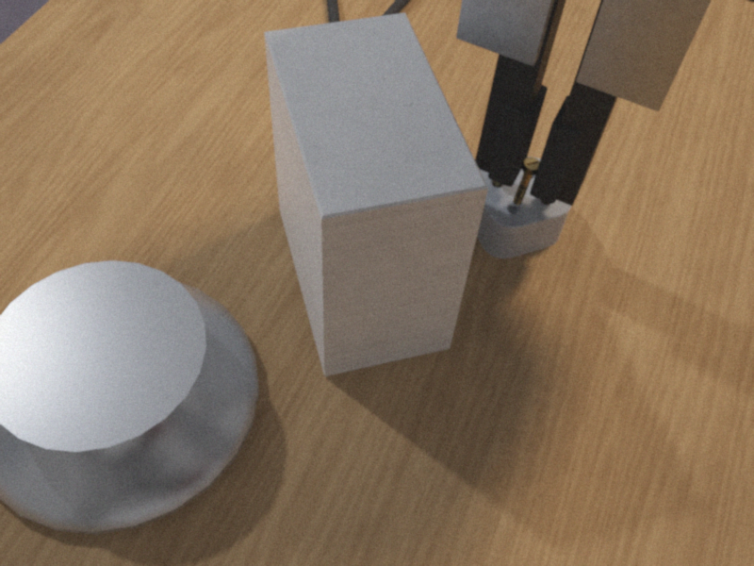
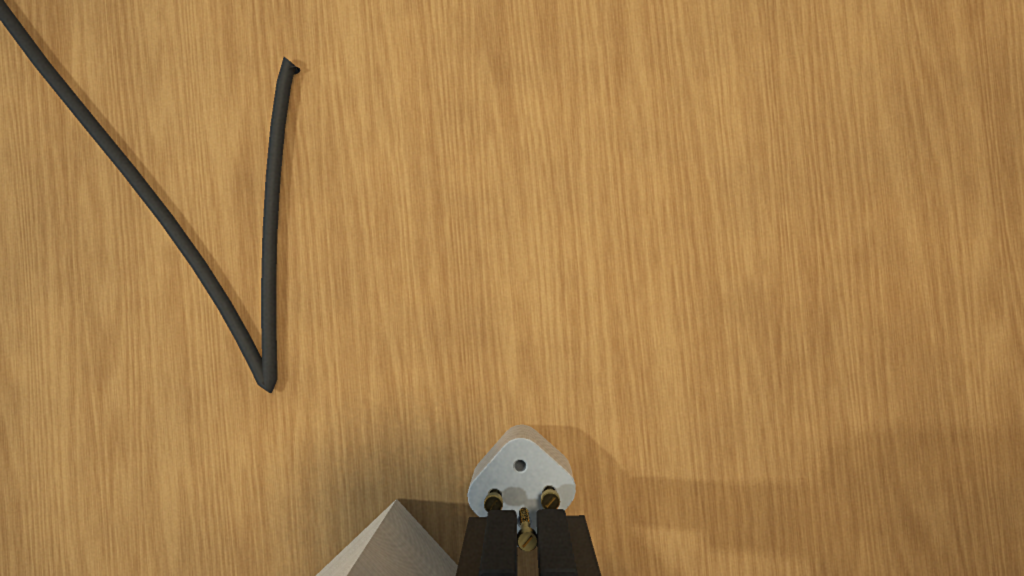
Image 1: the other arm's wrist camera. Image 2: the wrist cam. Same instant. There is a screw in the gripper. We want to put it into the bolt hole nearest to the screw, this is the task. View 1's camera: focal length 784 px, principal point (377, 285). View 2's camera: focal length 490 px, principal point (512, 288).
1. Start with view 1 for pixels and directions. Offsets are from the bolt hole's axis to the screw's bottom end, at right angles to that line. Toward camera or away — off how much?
3.0 mm away from the camera.

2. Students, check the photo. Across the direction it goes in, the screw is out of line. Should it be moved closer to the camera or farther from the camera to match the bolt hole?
Closer

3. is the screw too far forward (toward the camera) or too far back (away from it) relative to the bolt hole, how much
too far back, 3.0 mm

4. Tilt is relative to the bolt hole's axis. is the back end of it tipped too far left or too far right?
right

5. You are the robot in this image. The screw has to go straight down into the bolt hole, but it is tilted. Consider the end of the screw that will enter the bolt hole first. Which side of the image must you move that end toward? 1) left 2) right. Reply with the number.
2
